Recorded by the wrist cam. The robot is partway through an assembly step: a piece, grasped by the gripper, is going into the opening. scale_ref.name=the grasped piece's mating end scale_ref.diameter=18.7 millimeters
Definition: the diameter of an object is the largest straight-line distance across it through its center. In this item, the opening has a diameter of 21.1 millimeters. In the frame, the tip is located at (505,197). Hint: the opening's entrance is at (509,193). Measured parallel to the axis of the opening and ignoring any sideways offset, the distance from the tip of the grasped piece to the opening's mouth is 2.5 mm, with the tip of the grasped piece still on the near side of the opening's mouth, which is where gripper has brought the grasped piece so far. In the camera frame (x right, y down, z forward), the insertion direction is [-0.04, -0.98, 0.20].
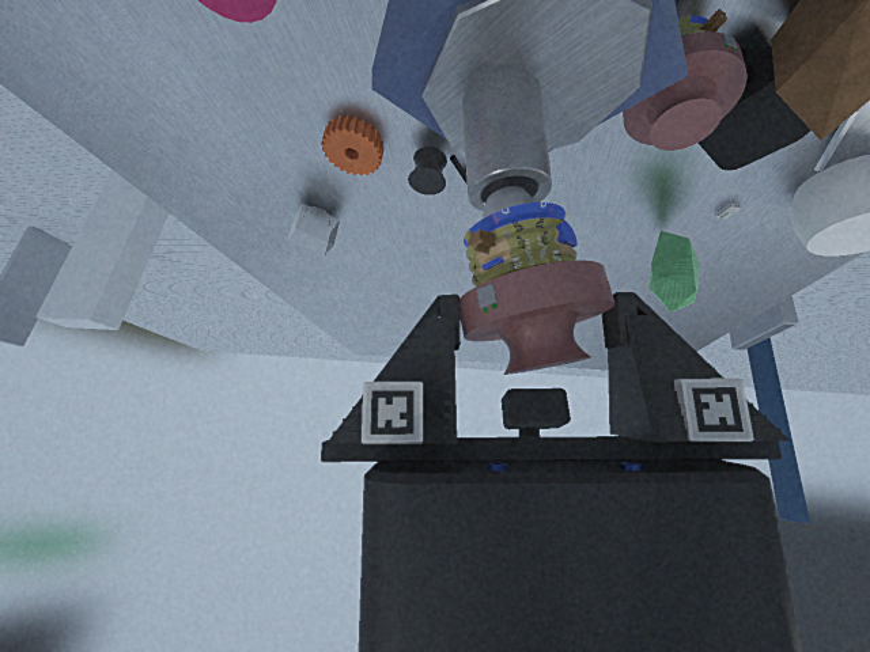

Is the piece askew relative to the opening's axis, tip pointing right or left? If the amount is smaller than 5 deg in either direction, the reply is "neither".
Left

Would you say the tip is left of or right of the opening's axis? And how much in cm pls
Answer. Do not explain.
Left, 0.15 cm

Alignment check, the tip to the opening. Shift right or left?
Right

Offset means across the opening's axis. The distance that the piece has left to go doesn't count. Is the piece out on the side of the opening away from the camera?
No

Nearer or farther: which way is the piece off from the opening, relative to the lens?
Nearer
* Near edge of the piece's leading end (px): (504,187)
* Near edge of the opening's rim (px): (508,177)
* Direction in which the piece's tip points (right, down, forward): [-0.18, -0.96, 0.21]
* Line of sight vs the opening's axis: 60 deg
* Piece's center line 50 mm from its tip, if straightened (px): (517,332)
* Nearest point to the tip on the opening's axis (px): (509,200)
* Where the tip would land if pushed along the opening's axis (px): (504,191)
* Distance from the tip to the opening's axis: 0.26 cm
